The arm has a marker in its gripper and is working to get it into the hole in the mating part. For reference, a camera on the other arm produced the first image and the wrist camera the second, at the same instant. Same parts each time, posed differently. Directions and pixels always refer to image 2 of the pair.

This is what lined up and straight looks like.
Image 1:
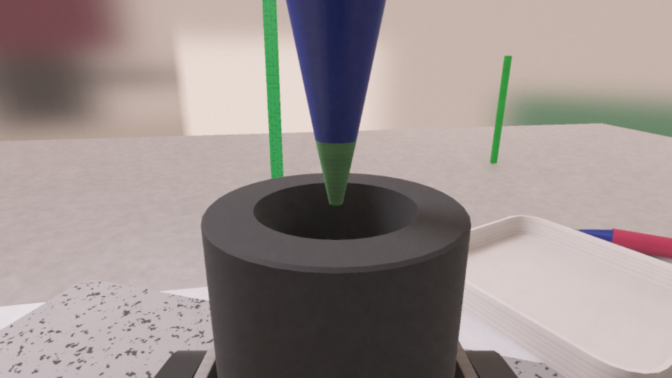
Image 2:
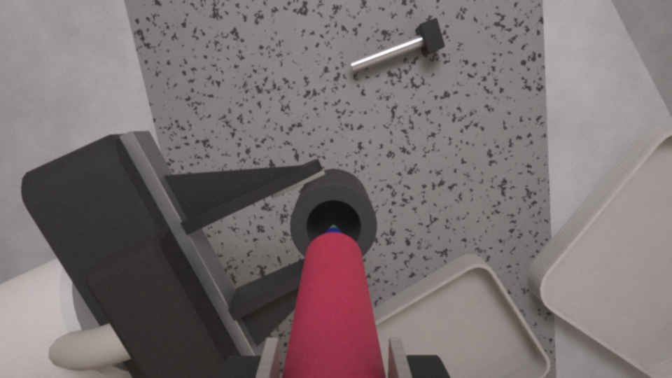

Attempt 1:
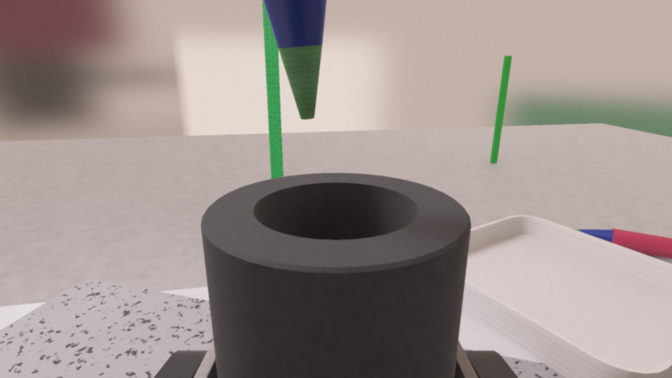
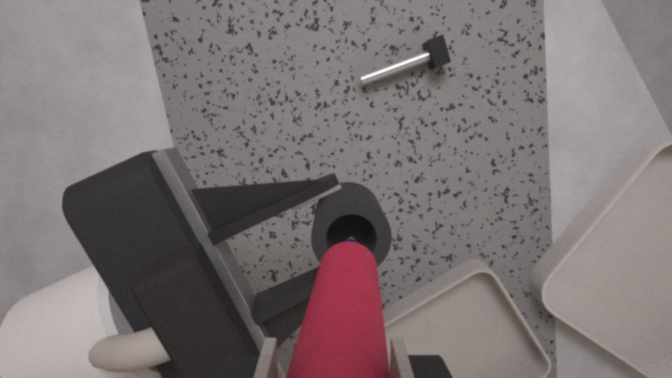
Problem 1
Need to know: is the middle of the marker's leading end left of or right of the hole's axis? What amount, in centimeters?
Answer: 0.0 cm
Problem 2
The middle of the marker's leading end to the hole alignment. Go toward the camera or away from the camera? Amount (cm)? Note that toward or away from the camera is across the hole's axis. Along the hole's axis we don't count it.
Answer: 0.4 cm away
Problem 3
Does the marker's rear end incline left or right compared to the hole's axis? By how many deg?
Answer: 3 deg left
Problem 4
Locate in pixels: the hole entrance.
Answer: (351, 238)
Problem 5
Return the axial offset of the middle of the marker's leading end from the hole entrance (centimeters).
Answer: 1.1
